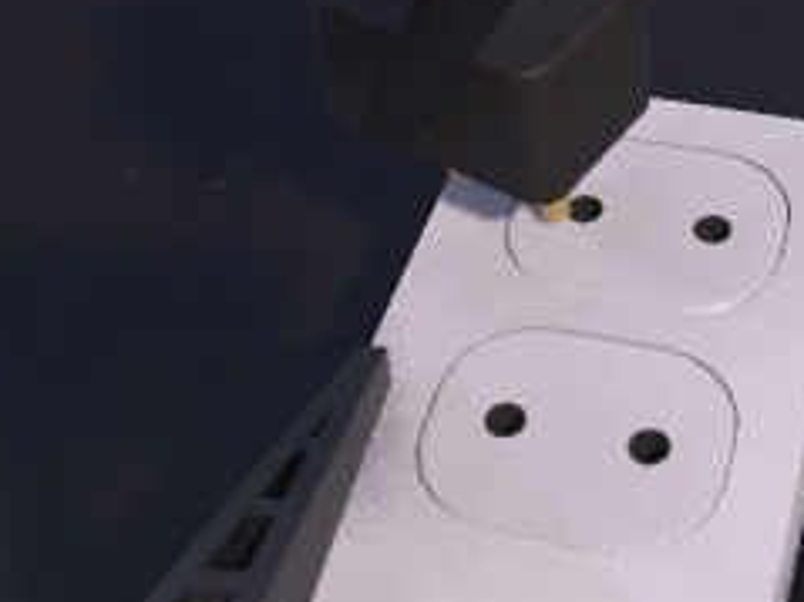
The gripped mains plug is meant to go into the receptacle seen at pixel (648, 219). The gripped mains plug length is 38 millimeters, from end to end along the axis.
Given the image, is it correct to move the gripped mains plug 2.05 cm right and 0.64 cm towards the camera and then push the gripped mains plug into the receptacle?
No. Twist the gripped mains plug 19° counterclockwise, as seen from its tail end. Then make that move, and guide it straight in.
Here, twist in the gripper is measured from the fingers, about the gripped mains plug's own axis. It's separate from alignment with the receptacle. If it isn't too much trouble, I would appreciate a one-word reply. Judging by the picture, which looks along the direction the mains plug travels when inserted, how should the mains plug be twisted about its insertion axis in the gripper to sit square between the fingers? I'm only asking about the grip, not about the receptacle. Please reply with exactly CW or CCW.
CCW
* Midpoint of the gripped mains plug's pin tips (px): (502, 188)
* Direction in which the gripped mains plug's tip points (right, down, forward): [-0.01, 0.61, 0.79]
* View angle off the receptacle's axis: 44°
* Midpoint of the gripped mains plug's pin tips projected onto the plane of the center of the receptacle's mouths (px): (504, 201)
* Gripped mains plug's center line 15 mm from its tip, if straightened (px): (491, 111)
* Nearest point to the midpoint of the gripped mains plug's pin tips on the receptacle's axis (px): (647, 206)
